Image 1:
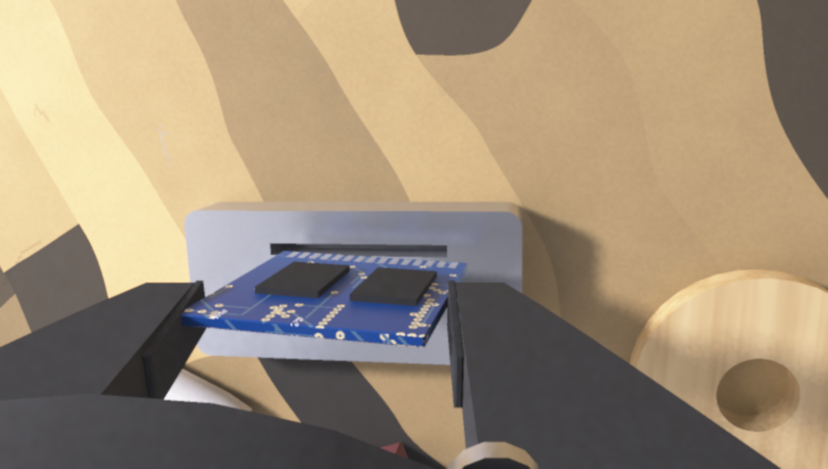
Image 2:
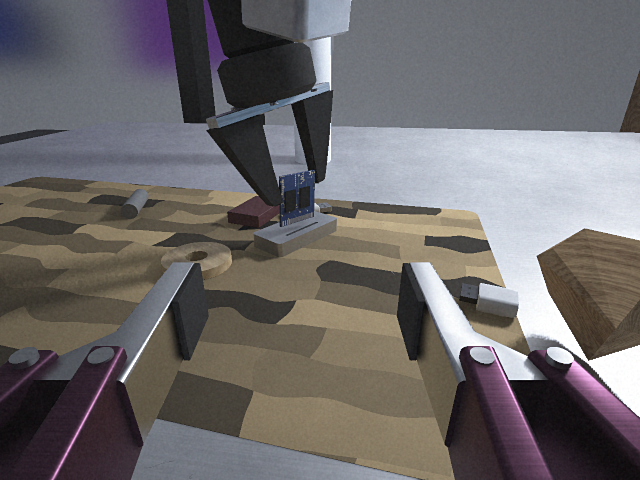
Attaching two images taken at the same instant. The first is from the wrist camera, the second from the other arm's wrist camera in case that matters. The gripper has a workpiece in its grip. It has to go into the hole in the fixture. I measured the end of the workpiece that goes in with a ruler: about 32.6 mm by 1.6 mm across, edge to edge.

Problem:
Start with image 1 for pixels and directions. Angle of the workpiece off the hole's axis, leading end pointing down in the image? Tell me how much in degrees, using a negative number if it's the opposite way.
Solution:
0

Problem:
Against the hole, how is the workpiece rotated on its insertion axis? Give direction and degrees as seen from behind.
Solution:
Clockwise 2°

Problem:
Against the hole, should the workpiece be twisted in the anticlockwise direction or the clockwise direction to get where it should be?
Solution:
anticlockwise

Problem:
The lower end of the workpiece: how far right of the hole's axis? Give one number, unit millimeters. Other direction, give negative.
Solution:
5

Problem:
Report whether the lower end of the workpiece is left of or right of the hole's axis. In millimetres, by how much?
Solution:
Right, 5 mm

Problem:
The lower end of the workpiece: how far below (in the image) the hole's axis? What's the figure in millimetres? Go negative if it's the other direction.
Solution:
0

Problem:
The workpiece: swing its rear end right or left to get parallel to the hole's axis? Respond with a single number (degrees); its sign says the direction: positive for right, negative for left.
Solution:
3

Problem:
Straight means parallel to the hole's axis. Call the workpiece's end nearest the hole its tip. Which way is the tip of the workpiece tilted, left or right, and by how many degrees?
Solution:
Right, 3 degrees
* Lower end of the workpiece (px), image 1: (373, 261)
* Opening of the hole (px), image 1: (356, 250)
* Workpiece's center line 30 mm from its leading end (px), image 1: (310, 317)
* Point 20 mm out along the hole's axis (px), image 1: (324, 279)
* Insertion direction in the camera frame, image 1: [0.17, -0.22, 0.96]
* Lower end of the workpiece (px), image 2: (297, 221)
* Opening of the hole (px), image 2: (302, 228)
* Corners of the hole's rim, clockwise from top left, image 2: (285, 235), (316, 221), (318, 222), (287, 236)
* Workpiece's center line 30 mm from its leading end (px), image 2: (297, 180)
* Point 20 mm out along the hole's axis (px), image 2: (301, 202)
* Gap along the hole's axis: 7 mm
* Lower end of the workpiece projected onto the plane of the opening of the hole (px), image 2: (297, 230)
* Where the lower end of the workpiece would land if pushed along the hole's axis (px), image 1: (381, 251)

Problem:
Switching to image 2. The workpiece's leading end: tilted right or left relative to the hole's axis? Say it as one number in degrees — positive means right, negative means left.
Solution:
-2
